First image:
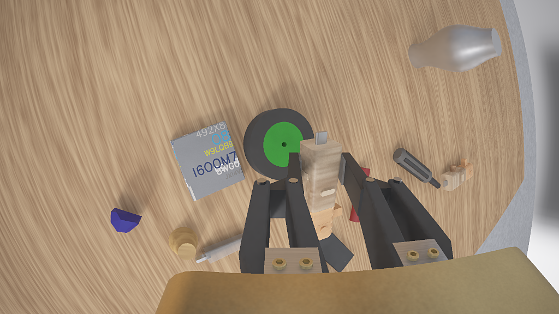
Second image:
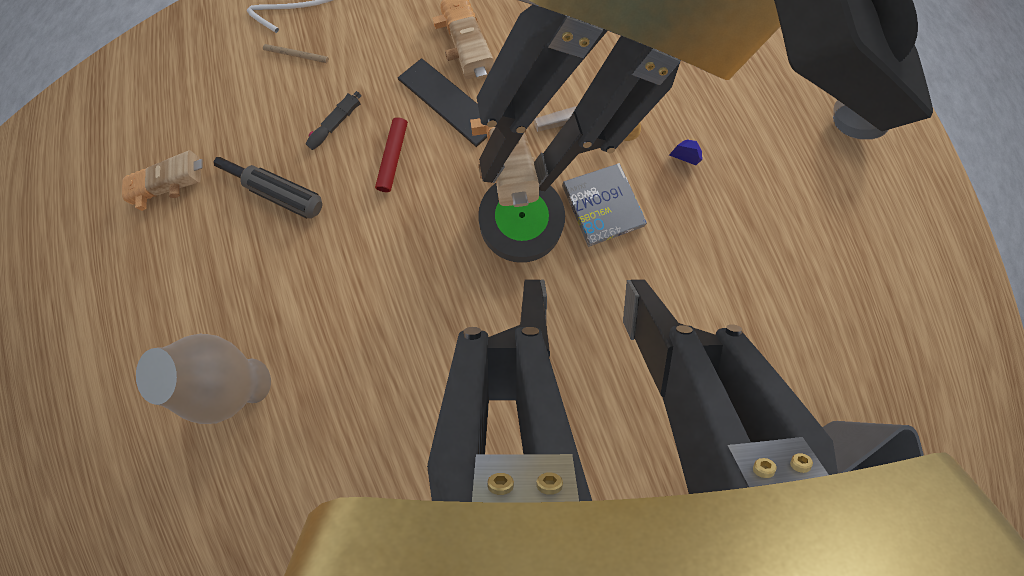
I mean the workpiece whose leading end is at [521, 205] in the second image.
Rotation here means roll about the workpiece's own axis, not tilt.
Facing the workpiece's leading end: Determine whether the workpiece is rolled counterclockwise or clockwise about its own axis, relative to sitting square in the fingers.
counterclockwise
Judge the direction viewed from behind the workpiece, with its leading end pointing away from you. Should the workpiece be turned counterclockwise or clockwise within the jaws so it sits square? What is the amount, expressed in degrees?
27° counterclockwise
